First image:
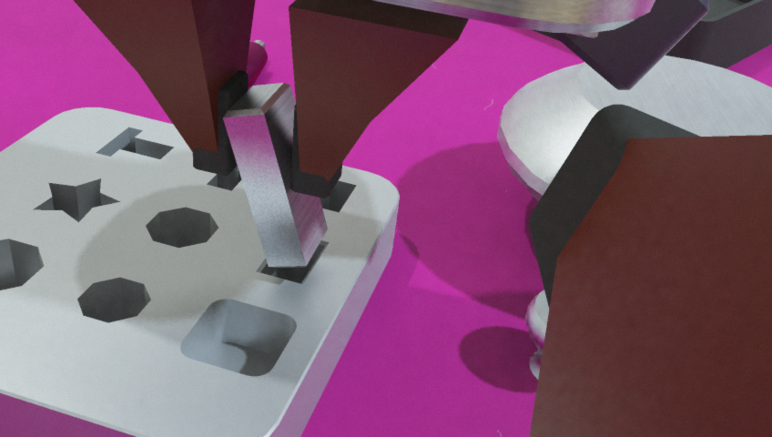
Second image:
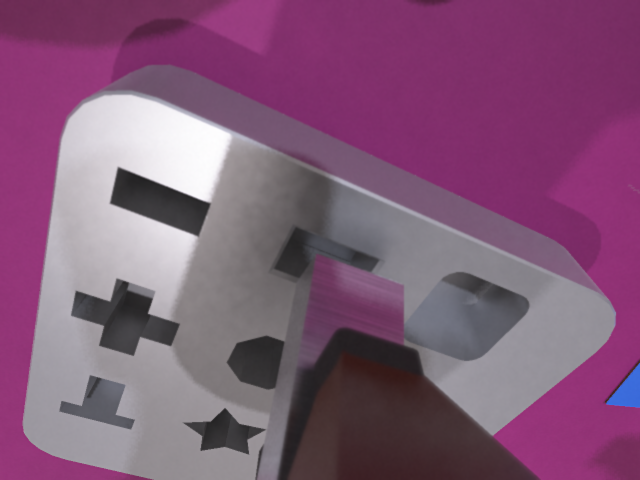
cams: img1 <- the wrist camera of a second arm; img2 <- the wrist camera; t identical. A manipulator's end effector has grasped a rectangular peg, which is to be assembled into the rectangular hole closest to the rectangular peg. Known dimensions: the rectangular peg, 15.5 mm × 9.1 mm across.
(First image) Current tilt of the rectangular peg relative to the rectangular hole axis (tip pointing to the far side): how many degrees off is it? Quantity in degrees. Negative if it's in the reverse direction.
-6

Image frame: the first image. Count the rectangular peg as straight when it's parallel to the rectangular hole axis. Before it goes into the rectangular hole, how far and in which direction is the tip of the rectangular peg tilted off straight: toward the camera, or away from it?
6° toward the camera

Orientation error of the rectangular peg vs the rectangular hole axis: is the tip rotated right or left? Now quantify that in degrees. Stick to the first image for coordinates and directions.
17 degrees right

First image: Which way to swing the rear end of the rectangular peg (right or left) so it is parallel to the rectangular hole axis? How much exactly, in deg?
17 degrees right

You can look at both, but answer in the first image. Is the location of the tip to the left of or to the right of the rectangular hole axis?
Right

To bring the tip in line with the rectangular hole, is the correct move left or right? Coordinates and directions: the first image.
Left

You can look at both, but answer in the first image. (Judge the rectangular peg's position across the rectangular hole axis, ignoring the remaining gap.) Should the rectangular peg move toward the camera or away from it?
away

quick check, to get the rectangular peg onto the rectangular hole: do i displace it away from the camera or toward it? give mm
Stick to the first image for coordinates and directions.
away from the camera, 3.8 mm

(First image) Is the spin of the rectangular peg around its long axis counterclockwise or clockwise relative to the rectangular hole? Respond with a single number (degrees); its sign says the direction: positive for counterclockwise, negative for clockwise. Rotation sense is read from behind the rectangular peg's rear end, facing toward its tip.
2
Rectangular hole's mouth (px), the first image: [293, 256]
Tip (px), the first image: [299, 250]
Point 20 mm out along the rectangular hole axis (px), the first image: [297, 184]
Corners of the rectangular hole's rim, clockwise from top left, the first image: [287, 233], [325, 243], [300, 281], [260, 270]
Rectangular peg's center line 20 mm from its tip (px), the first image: [278, 173]
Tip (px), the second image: [349, 278]
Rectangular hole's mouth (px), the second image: [326, 267]
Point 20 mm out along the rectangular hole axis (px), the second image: [326, 355]
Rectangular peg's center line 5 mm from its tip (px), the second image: [346, 304]
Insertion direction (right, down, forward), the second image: [0.01, -0.55, 0.83]
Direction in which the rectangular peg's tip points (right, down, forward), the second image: [0.13, -0.76, 0.64]
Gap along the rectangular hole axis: 4.5 mm
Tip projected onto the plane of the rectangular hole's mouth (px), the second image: [348, 262]
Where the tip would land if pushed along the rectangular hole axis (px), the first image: [299, 266]

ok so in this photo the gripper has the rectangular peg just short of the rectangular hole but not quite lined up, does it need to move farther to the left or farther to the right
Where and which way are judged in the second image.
farther to the left

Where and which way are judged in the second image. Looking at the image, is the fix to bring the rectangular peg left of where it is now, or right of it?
The fix is to bring it left.
